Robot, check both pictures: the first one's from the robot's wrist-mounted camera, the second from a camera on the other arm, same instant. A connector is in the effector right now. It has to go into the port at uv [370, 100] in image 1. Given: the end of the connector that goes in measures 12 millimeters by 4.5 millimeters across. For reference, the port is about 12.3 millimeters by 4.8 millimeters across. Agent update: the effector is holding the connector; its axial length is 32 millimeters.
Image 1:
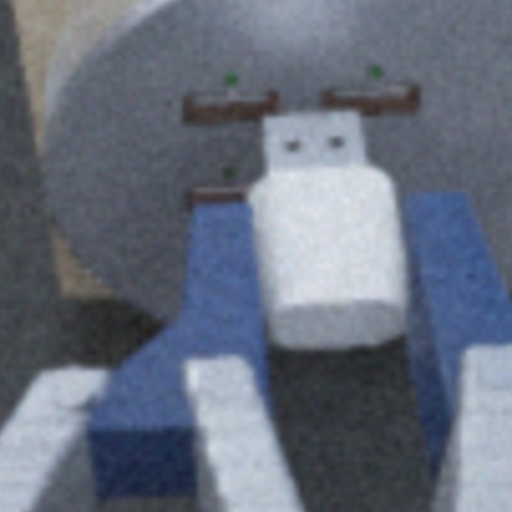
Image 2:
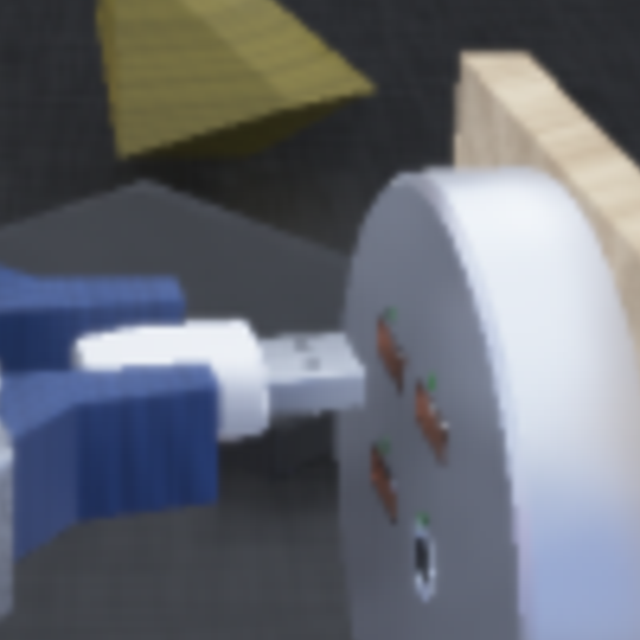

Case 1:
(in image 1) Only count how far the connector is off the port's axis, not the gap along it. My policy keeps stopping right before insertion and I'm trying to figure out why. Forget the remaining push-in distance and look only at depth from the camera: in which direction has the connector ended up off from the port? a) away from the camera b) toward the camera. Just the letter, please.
b
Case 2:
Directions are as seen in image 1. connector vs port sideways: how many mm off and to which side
8.3 mm, left
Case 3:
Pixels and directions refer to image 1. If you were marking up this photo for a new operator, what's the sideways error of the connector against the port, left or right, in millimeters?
Left, 8.3 mm
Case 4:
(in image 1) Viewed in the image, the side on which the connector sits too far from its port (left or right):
Left
